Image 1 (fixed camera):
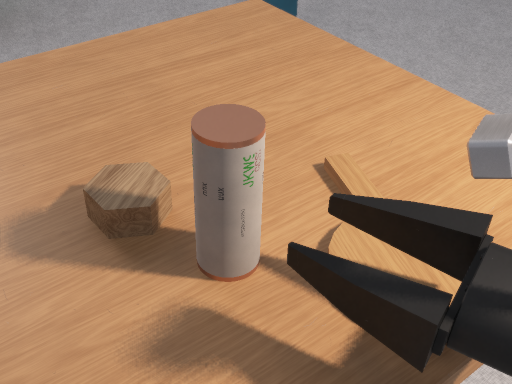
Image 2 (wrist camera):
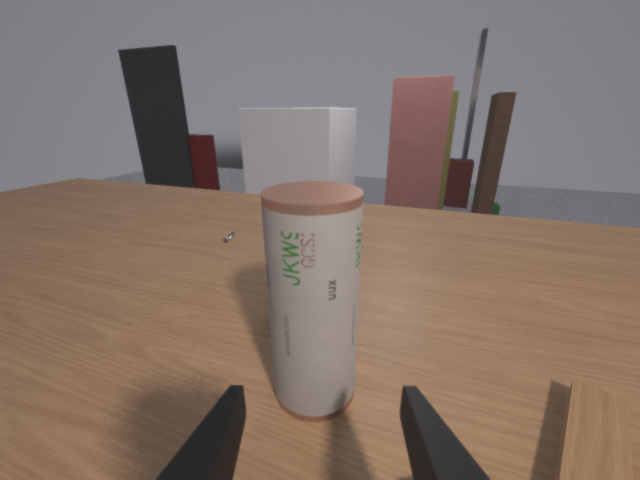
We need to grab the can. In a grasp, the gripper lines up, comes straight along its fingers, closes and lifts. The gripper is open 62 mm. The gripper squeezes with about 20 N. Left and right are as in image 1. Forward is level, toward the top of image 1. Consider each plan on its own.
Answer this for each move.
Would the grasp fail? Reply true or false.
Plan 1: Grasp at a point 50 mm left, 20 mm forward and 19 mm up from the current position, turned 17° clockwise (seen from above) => true
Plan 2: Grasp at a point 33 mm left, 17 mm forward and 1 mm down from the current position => true
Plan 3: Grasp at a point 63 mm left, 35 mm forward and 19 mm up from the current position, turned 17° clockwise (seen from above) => false
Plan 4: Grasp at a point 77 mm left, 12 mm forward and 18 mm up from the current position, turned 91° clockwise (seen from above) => true
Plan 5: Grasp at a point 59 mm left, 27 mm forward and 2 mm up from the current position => false
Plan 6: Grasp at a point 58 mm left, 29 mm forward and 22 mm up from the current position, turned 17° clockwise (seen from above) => false
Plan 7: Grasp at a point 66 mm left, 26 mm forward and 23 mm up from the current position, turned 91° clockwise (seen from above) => false
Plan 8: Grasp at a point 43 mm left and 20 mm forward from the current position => true
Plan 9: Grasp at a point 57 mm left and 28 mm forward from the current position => false
